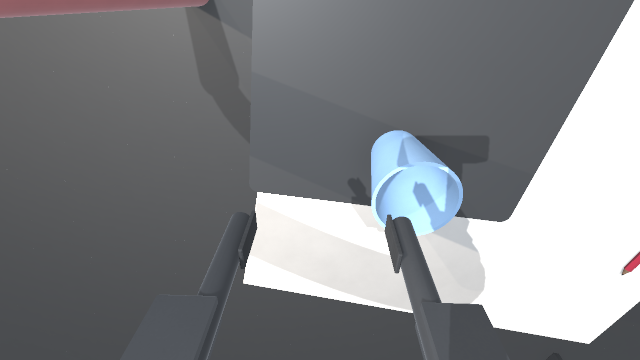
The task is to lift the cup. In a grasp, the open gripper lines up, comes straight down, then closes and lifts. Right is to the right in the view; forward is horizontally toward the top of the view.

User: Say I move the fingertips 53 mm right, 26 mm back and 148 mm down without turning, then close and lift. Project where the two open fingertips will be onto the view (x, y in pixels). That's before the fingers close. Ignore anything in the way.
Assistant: (346, 144) and (413, 145)

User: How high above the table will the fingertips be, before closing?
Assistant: 71 mm

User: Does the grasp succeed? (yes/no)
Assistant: no

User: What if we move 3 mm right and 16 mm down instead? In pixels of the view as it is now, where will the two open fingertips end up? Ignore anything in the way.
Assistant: (267, 201) and (385, 204)

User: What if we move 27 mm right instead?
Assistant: (312, 219) and (442, 223)

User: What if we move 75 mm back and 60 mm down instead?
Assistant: (281, 247) and (362, 250)

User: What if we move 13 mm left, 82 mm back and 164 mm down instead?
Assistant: (282, 185) and (340, 187)
